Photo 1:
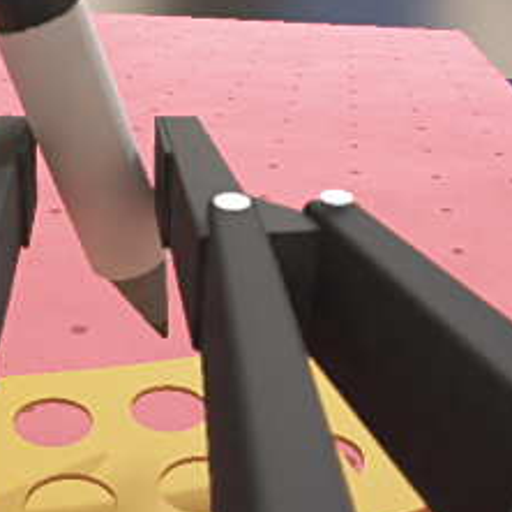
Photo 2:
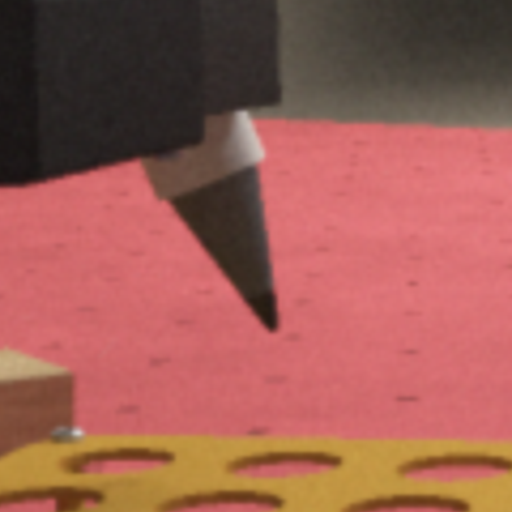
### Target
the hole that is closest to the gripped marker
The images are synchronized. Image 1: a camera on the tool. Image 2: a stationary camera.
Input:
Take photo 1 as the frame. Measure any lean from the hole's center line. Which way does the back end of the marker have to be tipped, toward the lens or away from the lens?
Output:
Away from the lens
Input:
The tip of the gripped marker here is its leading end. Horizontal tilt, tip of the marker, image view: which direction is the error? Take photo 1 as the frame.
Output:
Right
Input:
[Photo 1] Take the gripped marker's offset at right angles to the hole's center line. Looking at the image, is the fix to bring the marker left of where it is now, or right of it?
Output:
The fix is to bring it right.
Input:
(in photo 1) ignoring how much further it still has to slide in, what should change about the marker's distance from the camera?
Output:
make it closer
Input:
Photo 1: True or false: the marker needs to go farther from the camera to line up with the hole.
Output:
False
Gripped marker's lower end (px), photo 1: x=165, y=336
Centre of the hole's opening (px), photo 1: x=168, y=407
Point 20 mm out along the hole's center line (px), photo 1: x=172, y=344
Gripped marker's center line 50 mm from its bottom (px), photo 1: x=96, y=165
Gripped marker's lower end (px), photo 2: x=275, y=331
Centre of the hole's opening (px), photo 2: x=283, y=464
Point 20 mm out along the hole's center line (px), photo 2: x=279, y=341
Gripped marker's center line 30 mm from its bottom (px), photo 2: x=204, y=162
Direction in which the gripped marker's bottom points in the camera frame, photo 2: [0.38, 0.92, 0.04]
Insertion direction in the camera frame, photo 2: [0.03, 1.00, 0.03]
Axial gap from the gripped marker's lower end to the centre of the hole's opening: 21 mm
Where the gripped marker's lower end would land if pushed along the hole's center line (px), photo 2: x=279, y=461
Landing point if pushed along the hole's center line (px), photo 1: x=161, y=404
